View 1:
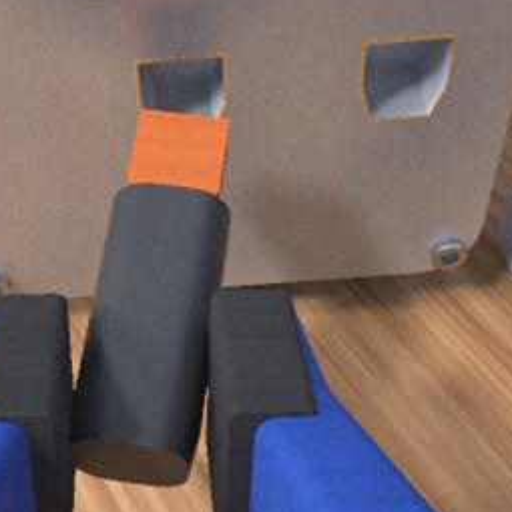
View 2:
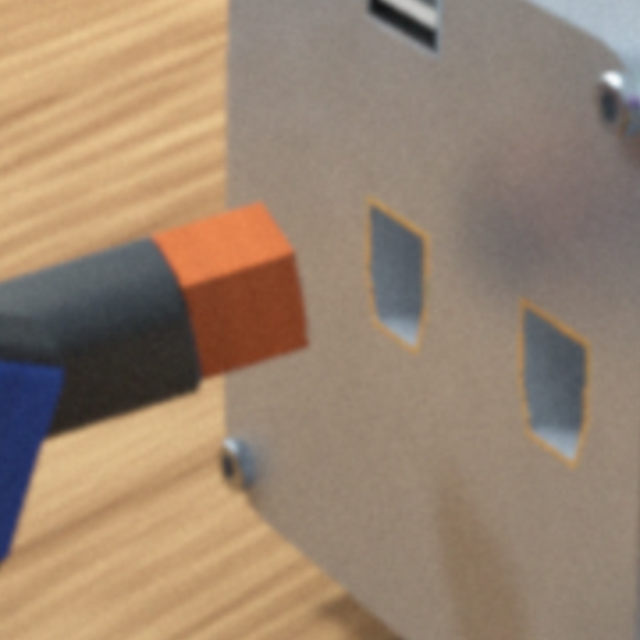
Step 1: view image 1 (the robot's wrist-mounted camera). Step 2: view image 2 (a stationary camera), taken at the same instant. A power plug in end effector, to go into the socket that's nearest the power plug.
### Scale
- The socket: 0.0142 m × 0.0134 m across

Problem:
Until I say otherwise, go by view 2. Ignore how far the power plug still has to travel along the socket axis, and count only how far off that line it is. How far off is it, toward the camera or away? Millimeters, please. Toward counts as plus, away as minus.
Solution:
+1 mm

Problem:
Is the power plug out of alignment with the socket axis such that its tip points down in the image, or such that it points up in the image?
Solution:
up

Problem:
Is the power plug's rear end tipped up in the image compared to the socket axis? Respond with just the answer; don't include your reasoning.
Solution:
no

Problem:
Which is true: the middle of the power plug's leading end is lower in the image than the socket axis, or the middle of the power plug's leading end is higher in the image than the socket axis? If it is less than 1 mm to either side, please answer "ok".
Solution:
higher

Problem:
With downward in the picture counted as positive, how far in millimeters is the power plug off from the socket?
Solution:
-2 mm

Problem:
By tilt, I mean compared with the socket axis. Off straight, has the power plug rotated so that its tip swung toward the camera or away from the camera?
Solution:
Toward the camera

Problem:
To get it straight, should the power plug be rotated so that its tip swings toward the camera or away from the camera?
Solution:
Away from the camera

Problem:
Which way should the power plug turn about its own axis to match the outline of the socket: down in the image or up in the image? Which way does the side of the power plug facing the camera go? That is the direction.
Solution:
up

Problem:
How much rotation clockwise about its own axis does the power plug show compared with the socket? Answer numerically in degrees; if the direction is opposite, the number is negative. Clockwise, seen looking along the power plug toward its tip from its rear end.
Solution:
5
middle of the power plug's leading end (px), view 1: (184, 143)
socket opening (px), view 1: (182, 98)
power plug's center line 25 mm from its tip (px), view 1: (160, 286)
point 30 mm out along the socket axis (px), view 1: (190, 229)
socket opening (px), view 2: (396, 277)
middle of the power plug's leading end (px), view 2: (288, 278)
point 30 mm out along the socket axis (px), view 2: (161, 323)
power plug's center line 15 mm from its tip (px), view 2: (162, 317)
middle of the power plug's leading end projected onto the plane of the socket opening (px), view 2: (397, 257)
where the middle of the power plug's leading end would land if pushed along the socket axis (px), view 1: (181, 85)
